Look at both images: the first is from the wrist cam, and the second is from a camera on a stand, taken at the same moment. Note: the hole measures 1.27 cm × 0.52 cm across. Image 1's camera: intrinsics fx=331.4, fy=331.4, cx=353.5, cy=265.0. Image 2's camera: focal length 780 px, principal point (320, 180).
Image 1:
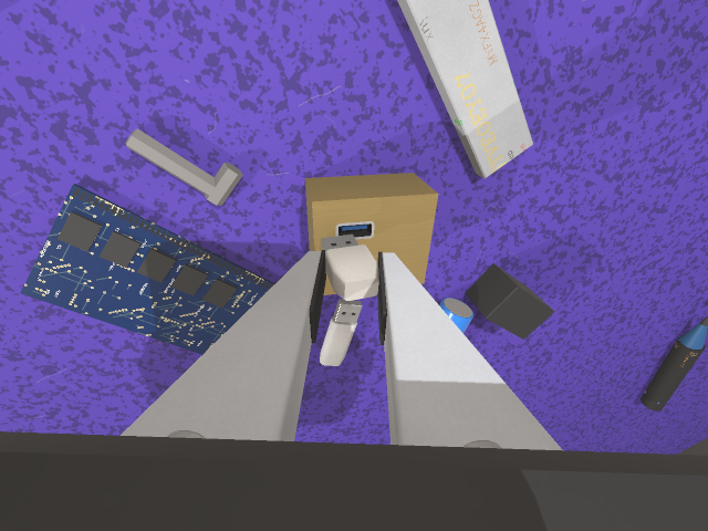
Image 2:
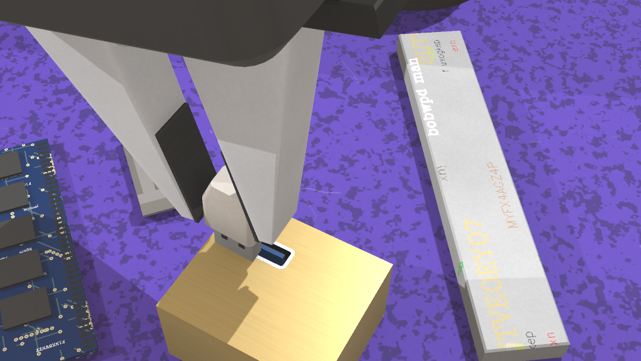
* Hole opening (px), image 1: (355, 231)
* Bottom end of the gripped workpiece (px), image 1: (337, 241)
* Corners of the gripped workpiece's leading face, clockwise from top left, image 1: (321, 237), (352, 233), (352, 244), (321, 248)
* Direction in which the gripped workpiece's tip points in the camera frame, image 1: [-0.29, -0.56, 0.78]
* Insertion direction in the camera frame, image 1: [-0.21, -0.53, 0.82]
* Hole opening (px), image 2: (266, 249)
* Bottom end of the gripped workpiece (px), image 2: (237, 245)
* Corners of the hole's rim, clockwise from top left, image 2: (251, 233), (291, 252), (282, 266), (241, 247)
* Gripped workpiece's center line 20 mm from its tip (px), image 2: (236, 205)
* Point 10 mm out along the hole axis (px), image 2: (265, 228)
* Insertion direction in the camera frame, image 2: [-0.02, 0.63, 0.77]
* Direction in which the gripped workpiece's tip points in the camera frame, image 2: [-0.07, 0.56, 0.82]
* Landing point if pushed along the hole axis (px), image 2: (238, 247)
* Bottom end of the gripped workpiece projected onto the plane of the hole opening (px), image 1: (336, 240)
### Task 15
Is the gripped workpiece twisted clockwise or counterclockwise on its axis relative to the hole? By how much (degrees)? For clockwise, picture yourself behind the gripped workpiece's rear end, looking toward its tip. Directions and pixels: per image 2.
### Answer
0°
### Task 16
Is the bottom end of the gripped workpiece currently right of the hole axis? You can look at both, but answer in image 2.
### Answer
No
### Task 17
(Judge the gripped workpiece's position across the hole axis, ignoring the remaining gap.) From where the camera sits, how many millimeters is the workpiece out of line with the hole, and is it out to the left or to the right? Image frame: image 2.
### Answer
7.5 mm, to the left
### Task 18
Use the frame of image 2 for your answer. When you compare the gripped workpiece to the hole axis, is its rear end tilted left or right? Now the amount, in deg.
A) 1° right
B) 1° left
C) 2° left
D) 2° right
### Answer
D
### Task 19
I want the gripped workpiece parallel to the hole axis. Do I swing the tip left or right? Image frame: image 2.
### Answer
Right
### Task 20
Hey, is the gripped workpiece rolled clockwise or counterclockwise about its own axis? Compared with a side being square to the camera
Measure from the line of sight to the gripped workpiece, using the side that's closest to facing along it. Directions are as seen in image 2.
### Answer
Clockwise
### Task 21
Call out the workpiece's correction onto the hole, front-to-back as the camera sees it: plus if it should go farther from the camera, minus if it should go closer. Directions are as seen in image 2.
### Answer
-1.6 mm
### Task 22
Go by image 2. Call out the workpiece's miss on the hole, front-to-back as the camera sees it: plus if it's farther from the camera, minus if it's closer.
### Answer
+1.6 mm
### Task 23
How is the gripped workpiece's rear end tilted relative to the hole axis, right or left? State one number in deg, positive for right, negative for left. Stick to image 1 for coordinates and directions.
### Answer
4
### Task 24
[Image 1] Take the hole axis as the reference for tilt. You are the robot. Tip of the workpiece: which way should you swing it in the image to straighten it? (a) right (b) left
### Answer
a
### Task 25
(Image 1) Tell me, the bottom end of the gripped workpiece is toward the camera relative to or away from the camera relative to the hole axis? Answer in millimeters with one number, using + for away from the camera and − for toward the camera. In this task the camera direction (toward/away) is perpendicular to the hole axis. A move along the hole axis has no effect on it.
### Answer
0.4
